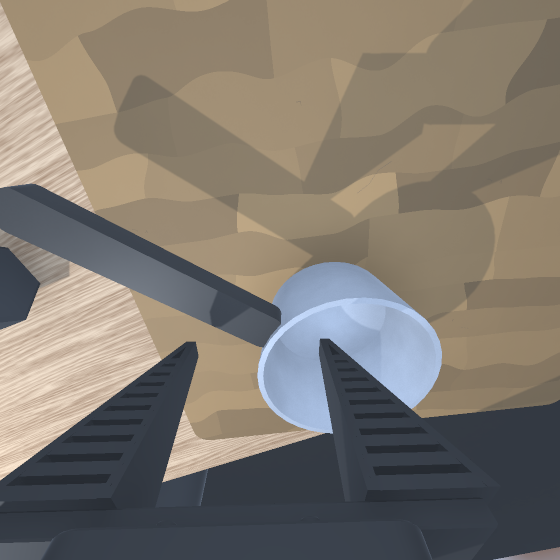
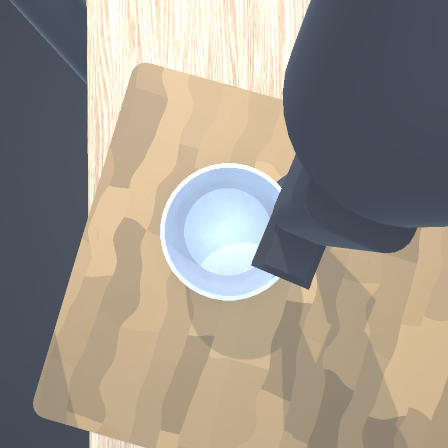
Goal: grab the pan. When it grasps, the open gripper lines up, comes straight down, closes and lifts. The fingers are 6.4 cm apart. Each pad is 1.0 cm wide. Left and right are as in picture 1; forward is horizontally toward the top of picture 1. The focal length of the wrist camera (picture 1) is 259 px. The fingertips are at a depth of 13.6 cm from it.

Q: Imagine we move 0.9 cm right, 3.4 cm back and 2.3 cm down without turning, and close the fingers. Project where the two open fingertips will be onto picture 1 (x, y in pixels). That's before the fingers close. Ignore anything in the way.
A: (227, 364) and (324, 362)

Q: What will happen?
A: It's held firmly, and lifts cleanly.

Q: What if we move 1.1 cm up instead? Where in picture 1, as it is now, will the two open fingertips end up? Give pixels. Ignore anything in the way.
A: (191, 364) and (322, 361)

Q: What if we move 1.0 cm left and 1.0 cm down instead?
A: (184, 336) and (299, 334)
